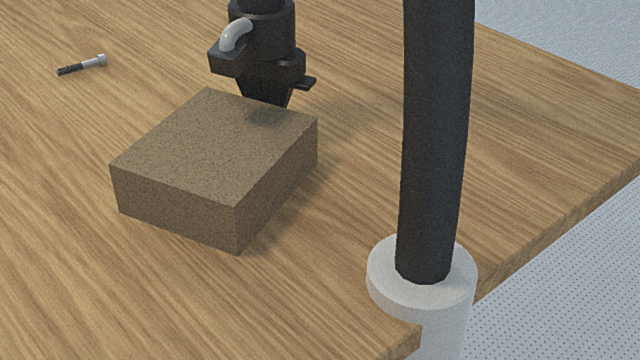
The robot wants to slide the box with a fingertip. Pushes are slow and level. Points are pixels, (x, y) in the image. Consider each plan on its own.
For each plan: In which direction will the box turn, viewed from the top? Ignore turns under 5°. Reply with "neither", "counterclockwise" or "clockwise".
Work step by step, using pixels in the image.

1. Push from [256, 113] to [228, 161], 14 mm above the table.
Center of mass: [220, 163]
Looking along the push, its line passes 1 mm right of the center of mass.
That leaves almost no lever to turn it.
Answer: neither

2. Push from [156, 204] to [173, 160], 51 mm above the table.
Center of mass: [220, 163]
Looking along the push, its line passes 36 mm left of the center of mass.
Pushing on the left turns it clockwise.
Answer: clockwise

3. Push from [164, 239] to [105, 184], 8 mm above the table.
Center of mass: [220, 163]
Looking along the push, its line passes 87 mm left of the center of mass.
Pushing on the left turns it clockwise.
Answer: clockwise
